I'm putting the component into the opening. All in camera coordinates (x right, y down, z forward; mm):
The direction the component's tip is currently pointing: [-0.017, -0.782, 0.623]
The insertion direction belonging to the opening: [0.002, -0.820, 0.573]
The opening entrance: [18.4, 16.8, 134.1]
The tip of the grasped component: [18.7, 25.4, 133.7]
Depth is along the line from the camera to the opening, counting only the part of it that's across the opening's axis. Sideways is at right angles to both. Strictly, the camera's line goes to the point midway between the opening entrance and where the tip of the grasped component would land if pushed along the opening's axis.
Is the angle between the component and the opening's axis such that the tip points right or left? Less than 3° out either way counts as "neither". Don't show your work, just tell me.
neither

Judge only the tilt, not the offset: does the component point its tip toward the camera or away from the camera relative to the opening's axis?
Away

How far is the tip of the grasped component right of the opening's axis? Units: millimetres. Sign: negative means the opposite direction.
0

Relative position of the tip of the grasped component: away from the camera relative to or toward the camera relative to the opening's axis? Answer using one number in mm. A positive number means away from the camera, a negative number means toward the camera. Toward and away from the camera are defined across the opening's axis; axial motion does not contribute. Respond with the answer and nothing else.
5
